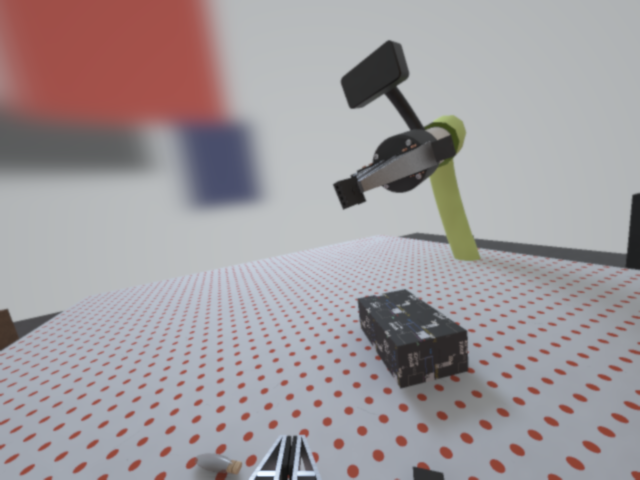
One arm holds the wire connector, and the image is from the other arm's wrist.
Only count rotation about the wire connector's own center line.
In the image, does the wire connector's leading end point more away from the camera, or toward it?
toward
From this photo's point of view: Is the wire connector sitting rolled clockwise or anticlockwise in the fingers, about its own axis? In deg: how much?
6.5 deg anticlockwise
